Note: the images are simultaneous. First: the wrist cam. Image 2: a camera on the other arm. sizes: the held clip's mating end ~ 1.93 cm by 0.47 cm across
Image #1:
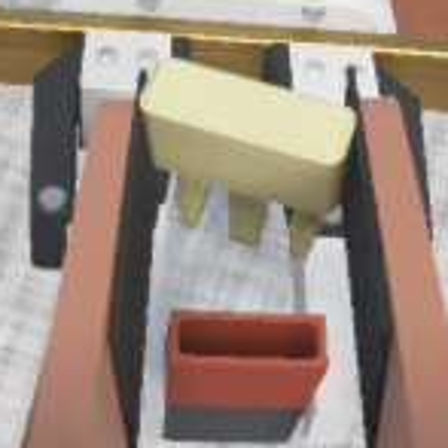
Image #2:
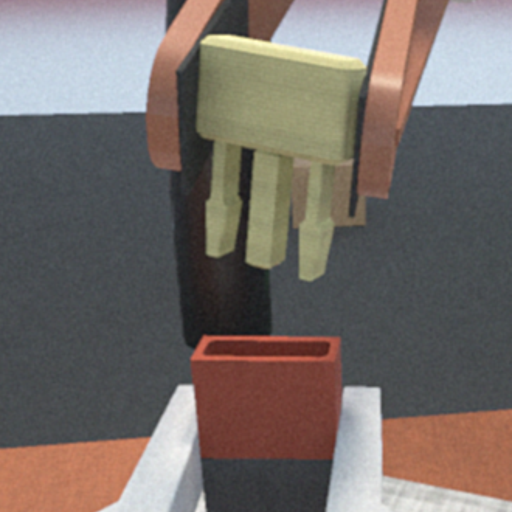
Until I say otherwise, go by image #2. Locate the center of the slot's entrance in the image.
[267, 348]
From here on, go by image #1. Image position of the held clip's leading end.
[248, 231]
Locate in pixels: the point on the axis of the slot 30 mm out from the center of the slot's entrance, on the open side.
[279, 244]
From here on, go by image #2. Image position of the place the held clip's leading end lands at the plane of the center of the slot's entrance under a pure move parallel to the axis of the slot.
[272, 371]
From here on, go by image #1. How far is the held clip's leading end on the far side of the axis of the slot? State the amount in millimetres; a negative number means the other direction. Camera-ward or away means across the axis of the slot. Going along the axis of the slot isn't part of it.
7.1
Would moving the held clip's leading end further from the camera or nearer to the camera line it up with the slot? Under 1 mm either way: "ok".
nearer
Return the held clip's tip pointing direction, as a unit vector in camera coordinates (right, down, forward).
[-0.02, 0.55, 0.83]
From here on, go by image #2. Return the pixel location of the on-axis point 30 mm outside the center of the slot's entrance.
[256, 172]
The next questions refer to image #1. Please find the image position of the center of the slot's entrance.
[249, 338]
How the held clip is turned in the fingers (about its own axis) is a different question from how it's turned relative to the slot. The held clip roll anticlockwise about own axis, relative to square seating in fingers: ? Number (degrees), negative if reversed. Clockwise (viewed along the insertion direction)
-19.3
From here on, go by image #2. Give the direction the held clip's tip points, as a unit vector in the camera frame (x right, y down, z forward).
[-0.14, 0.95, 0.29]
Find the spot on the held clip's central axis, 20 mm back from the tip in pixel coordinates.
[276, 131]
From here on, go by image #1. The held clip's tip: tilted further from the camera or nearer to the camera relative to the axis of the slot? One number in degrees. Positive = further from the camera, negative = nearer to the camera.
4.7
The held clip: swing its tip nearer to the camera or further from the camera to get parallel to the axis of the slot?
nearer
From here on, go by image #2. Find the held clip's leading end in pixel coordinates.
[265, 263]
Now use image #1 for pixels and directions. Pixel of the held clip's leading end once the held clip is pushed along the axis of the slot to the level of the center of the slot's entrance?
[233, 288]
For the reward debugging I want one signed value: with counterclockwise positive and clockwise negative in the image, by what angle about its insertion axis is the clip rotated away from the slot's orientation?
-19.3°
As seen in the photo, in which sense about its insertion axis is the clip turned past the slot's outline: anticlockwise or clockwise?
clockwise
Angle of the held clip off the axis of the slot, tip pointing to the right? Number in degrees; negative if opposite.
6.4
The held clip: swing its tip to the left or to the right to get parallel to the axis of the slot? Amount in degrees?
6.4° left
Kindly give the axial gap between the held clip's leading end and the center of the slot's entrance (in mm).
18.2
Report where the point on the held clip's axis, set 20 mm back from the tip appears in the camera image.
[247, 158]
